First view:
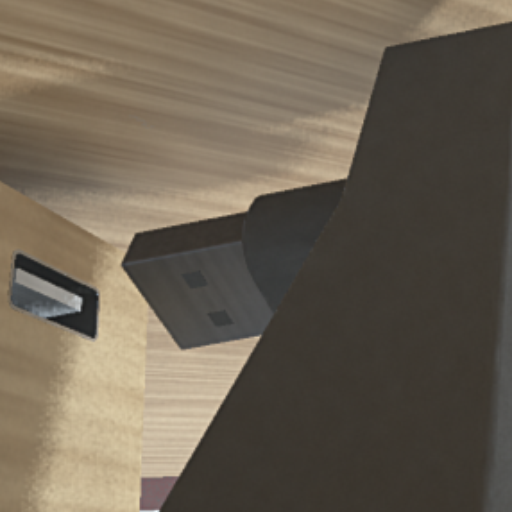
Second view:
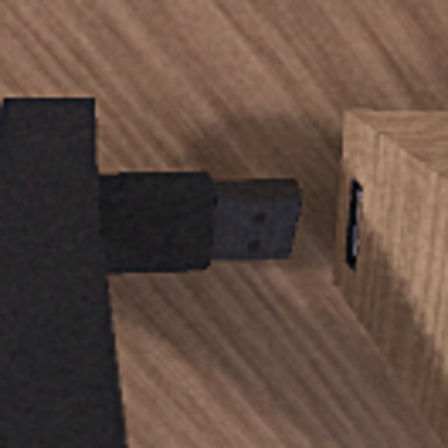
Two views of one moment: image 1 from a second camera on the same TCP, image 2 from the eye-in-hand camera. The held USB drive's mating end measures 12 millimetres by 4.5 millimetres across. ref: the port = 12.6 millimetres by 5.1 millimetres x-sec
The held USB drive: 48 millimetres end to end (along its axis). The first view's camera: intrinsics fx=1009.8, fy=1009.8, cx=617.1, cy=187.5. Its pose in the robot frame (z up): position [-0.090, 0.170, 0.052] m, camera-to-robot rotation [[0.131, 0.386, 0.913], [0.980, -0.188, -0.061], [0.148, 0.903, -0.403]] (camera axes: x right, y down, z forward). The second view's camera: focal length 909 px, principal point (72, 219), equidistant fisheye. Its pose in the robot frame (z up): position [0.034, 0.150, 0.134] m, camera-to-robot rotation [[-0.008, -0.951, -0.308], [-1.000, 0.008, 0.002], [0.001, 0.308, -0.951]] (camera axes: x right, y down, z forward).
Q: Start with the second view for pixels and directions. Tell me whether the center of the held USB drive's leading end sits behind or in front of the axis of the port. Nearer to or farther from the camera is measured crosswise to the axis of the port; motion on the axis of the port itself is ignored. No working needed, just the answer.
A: in front
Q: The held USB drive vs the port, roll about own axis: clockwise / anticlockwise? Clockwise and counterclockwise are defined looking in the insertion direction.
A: clockwise
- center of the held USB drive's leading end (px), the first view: (157, 293)
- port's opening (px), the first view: (57, 297)
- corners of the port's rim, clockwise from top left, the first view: (15, 251), (98, 291), (95, 339), (9, 304)
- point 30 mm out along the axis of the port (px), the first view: (361, 239)
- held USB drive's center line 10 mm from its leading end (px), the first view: (257, 274)
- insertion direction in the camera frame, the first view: [-0.98, 0.19, 0.06]
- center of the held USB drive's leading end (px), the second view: (293, 219)
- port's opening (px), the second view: (353, 225)
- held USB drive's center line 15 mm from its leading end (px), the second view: (187, 222)
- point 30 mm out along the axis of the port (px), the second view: (145, 227)
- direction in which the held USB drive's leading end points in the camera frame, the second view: [1.00, -0.02, 0.00]
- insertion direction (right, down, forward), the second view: [1.00, -0.01, 0.00]
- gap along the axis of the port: 9.3 mm
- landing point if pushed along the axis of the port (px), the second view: (356, 219)
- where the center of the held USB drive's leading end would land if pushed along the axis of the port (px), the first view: (64, 310)
